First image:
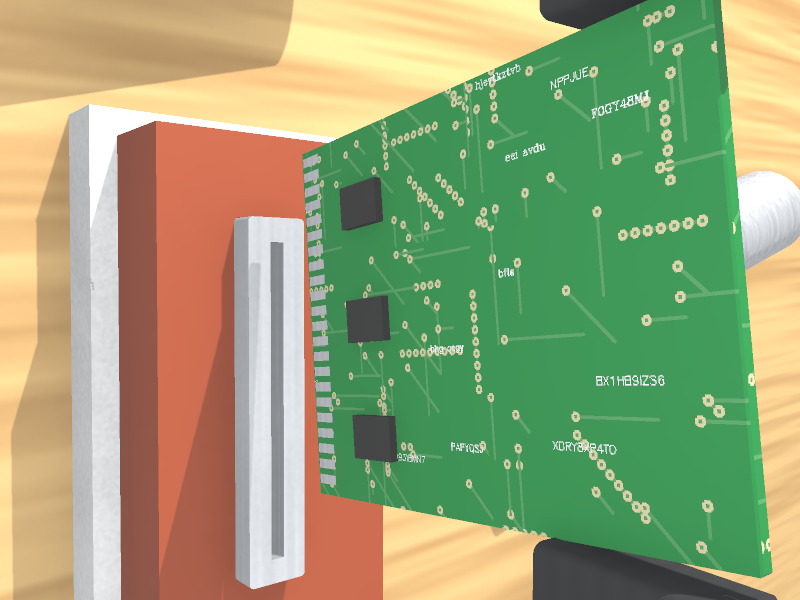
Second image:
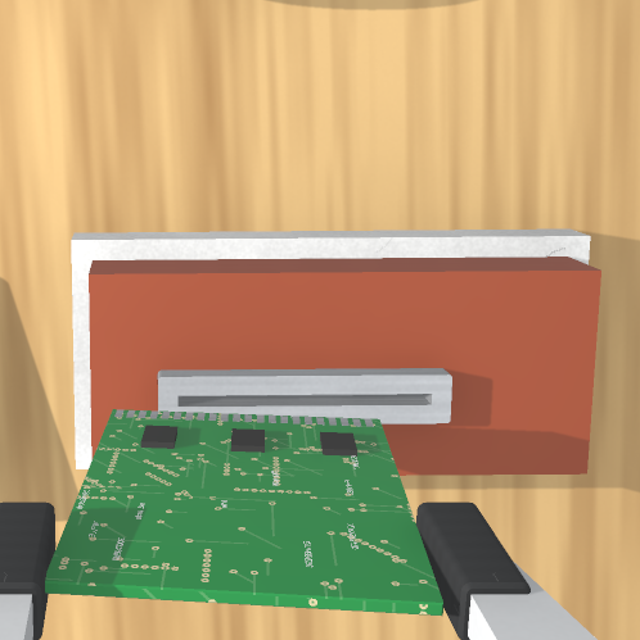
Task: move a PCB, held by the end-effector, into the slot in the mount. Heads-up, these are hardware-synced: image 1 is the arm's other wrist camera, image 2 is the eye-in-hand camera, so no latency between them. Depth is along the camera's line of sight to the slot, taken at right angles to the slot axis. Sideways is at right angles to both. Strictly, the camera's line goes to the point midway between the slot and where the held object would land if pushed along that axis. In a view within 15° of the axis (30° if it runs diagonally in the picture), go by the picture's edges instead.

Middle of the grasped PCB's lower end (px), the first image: (315, 321)
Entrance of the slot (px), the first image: (277, 401)
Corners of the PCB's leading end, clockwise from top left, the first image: (301, 157), (311, 158), (330, 488), (319, 490)
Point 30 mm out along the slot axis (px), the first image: (412, 432)
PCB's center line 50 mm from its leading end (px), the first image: (631, 282)
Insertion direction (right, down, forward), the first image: [-0.63, -0.02, 0.78]
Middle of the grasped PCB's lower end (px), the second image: (244, 418)
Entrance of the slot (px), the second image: (304, 400)
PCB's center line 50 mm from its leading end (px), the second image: (240, 557)
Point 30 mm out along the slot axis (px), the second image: (336, 461)
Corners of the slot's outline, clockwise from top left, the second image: (178, 395), (432, 393), (431, 404), (178, 406)
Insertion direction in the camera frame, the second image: [0.00, -0.17, 0.99]
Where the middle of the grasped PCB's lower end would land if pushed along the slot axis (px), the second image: (238, 400)
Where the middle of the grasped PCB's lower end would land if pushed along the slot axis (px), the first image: (277, 318)
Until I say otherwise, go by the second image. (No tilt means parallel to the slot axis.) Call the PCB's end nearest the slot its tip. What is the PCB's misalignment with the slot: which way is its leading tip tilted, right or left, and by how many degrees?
Right, 6 degrees
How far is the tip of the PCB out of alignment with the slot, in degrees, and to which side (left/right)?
6 degrees, right
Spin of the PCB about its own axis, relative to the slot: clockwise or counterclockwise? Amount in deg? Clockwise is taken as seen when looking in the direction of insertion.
0°
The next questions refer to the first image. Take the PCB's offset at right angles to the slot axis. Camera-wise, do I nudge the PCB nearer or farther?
farther
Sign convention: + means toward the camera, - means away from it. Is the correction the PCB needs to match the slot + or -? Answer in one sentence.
The correction is -.
